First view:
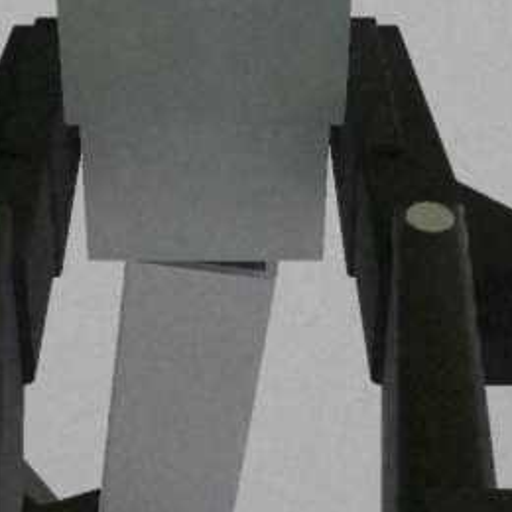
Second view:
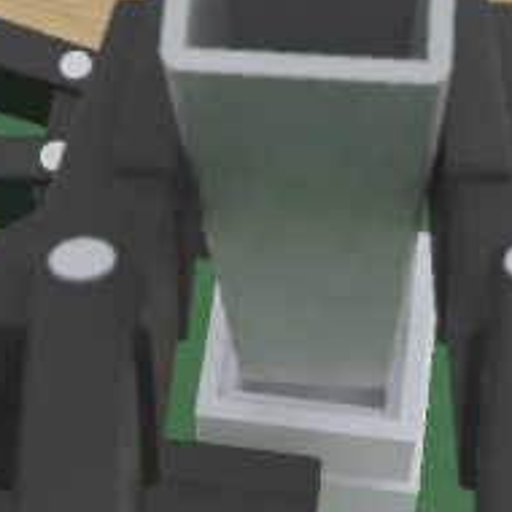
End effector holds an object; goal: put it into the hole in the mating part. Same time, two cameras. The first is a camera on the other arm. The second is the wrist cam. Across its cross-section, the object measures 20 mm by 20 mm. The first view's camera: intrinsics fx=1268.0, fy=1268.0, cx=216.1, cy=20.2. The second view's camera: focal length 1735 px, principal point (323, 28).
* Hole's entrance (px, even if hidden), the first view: (206, 190)
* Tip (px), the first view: (206, 223)
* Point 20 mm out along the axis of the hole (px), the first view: (206, 305)
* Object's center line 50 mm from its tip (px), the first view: (169, 477)
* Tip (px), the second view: (319, 308)
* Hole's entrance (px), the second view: (318, 322)
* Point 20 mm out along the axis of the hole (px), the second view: (319, 269)
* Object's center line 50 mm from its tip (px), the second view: (317, 203)
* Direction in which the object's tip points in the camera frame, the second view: [0.00, 0.37, 0.93]
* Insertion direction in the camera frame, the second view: [0.00, 0.48, 0.88]
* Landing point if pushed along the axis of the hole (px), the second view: (318, 322)
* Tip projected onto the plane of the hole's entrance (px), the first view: (206, 191)
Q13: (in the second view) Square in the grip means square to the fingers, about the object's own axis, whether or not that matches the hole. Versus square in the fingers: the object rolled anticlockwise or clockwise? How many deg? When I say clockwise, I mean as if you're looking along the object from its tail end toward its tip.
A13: Clockwise, 3 degrees
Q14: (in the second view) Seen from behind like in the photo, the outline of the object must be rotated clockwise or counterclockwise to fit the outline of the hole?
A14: clockwise
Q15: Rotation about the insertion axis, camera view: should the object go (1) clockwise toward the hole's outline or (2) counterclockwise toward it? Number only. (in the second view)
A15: 1
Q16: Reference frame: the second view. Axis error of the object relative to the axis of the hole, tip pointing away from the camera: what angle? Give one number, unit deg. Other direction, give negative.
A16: 7
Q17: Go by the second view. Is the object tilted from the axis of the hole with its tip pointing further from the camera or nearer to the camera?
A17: Further
